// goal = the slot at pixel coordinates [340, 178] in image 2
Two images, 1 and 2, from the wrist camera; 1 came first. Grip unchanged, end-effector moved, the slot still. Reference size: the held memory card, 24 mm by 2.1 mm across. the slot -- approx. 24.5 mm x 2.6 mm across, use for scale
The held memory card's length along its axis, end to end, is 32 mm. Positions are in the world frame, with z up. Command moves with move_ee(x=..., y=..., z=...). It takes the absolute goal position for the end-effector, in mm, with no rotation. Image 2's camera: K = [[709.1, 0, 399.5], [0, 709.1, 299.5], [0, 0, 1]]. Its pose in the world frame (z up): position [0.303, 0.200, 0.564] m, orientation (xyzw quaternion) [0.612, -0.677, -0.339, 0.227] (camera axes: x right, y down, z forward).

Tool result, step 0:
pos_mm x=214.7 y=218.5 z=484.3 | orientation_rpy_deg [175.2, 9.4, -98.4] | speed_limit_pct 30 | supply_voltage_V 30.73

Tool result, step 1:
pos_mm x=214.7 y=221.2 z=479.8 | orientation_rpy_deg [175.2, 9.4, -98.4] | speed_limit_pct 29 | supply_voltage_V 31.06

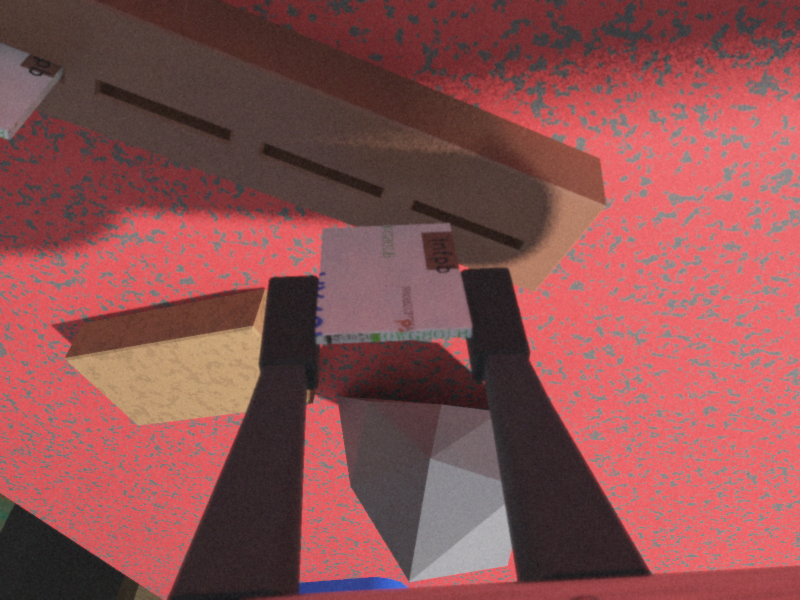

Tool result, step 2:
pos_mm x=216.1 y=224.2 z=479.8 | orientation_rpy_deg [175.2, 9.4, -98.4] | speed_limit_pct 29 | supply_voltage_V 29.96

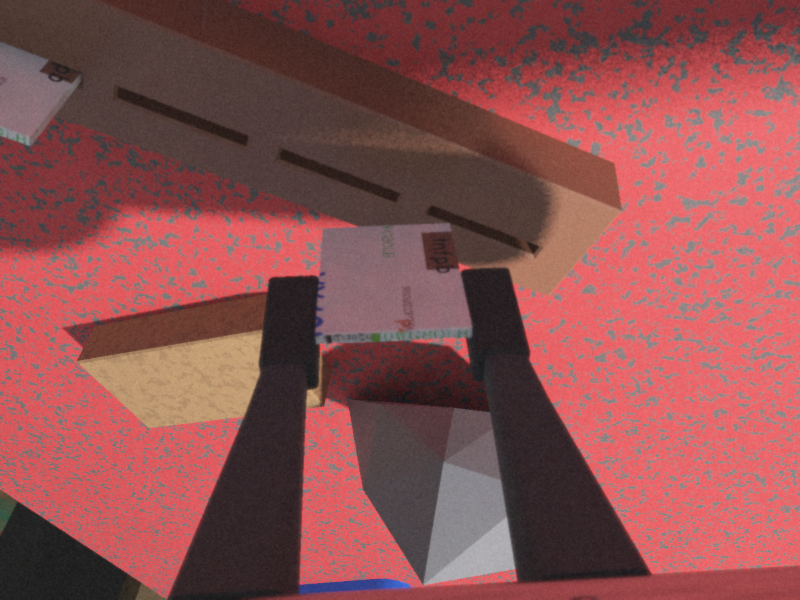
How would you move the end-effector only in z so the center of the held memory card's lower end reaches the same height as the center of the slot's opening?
move_ee(x=216.1, y=224.2, z=470.3)
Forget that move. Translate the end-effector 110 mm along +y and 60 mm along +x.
move_ee(x=276.1, y=334.2, z=479.8)
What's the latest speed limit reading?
29%
